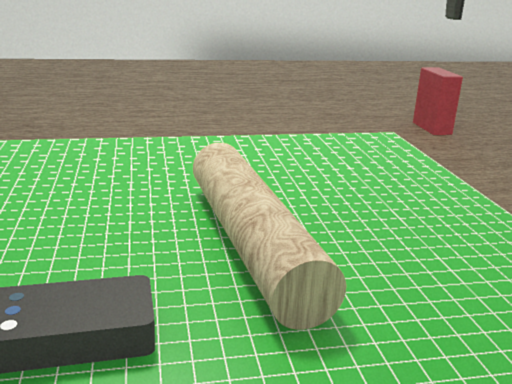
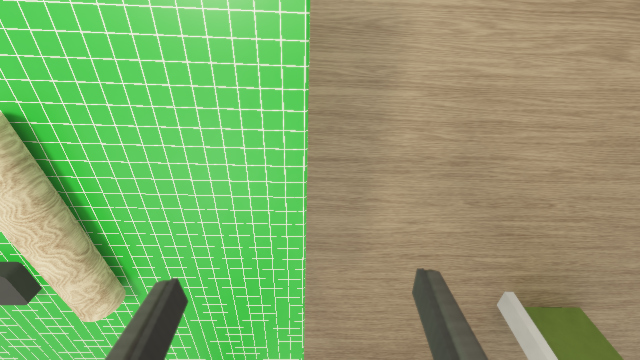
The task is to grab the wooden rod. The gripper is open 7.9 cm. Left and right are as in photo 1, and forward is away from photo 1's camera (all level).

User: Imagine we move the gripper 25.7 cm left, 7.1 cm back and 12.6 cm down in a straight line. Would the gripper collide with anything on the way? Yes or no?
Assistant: Yes
